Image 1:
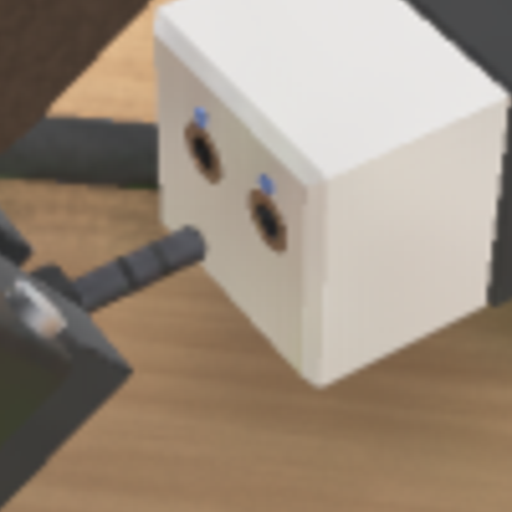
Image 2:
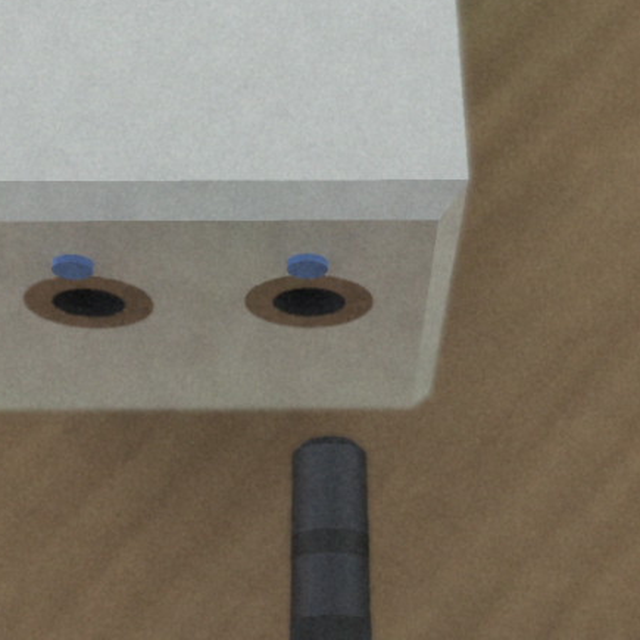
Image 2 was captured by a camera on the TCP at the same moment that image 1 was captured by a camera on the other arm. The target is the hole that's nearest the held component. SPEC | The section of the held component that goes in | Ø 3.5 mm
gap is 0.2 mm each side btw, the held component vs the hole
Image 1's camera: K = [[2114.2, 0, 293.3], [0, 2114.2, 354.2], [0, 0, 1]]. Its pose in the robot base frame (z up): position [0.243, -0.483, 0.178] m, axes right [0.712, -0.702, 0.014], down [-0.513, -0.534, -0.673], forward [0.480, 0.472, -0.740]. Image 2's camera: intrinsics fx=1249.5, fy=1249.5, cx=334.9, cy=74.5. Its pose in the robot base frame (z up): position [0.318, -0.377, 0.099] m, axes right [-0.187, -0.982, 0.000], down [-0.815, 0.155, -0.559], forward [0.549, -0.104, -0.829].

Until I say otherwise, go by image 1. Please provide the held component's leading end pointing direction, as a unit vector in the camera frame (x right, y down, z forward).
[0.83, -0.42, 0.38]
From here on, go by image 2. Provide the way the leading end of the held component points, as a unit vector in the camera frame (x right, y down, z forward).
[-0.01, -0.84, 0.55]
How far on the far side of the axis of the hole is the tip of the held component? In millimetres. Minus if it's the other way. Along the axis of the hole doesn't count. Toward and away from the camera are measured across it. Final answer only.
-2.7
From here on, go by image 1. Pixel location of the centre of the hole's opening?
(268, 220)
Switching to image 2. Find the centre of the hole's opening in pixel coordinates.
(309, 301)
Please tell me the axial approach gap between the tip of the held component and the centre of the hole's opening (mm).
8.2
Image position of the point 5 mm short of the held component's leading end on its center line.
(330, 556)
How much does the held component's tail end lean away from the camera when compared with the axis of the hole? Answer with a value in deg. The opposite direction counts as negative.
1
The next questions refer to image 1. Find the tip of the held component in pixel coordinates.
(199, 240)
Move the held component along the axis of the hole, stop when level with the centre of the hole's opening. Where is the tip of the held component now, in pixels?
(274, 206)
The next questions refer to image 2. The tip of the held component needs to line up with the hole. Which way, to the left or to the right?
Left
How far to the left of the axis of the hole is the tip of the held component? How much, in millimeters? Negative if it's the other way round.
-1.0
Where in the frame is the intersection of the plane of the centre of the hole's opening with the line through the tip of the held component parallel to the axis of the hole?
(329, 280)
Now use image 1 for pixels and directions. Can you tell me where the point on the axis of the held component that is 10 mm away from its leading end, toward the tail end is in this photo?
(106, 284)
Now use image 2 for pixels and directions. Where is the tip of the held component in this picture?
(329, 443)
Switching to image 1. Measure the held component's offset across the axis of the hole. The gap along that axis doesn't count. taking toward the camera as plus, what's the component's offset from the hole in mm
+2.7 mm
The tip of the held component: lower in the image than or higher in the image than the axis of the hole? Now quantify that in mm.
0.9 mm higher
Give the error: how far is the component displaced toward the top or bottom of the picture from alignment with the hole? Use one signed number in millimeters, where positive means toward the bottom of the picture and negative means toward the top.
-0.9 mm
